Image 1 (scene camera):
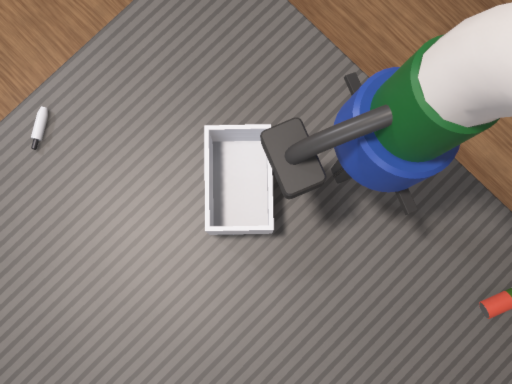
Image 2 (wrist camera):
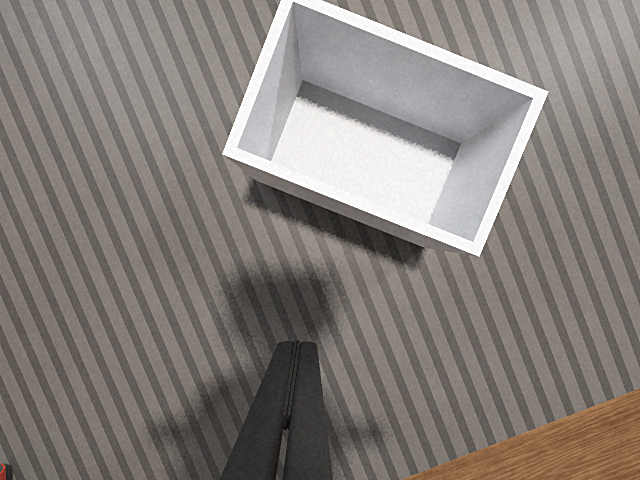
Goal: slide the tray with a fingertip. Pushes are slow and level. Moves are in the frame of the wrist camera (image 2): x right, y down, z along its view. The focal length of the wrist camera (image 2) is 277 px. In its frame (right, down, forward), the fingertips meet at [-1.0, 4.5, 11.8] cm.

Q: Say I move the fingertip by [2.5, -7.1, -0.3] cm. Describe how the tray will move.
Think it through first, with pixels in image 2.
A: The push goes from [297, 346] to [358, 177].
In image 2, it goes mostly up.
The center of mass is at [369, 149]. Projected to the push's height, it's at [375, 137].
The push's line passes through the center of mass.
Pushing up, through the center of mass, slides it with almost no turn.
Answer: It slides along with almost no turn.

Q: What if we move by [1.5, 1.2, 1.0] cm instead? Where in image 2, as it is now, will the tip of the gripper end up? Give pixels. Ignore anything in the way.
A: [331, 363]

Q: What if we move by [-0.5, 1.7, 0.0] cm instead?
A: [285, 385]

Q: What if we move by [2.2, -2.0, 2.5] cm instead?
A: [343, 289]

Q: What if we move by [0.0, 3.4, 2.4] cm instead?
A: [301, 394]

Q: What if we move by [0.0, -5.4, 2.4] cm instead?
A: [301, 223]
